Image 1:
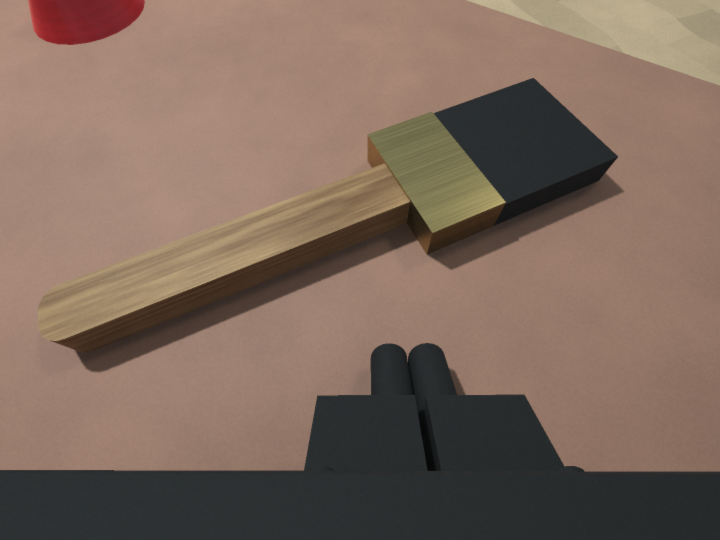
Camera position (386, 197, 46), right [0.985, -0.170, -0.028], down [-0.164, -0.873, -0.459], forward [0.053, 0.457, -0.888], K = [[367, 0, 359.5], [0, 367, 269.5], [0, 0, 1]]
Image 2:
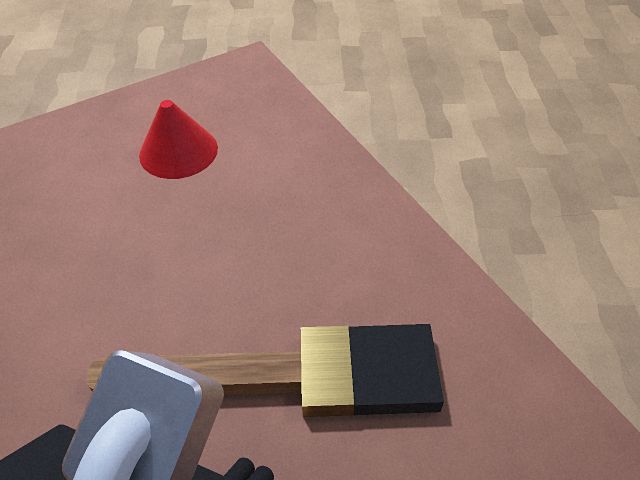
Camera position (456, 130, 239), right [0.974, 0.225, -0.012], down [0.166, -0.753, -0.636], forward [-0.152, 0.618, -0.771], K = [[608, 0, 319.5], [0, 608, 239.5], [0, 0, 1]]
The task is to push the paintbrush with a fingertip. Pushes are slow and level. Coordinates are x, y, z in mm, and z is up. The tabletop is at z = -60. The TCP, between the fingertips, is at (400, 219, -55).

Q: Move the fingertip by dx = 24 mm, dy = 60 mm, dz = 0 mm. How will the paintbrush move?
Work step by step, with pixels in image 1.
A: The push goes from (407, 358) to (434, 179).
In image 1, it goes mostly up.
The center of mass is at (392, 194).
The push's line passes right of the center of mass.
Pushing up, right of the center of mass, turns it counterclockwise.
Answer: It slides, and turns counterclockwise by about 15° (seen from above).

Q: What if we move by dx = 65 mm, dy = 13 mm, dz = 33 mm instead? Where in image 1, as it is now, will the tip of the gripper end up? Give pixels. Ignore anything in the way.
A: (701, 210)
